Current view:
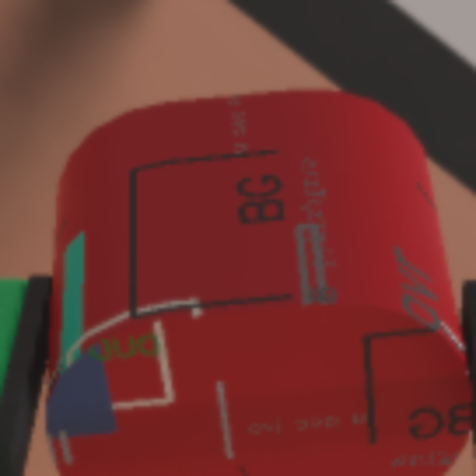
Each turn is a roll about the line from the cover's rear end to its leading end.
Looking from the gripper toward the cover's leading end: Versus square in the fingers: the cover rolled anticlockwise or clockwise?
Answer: Anticlockwise
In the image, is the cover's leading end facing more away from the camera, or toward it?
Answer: Away
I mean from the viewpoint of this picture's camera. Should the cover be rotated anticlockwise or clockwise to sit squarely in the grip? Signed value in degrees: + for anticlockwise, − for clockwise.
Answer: -5
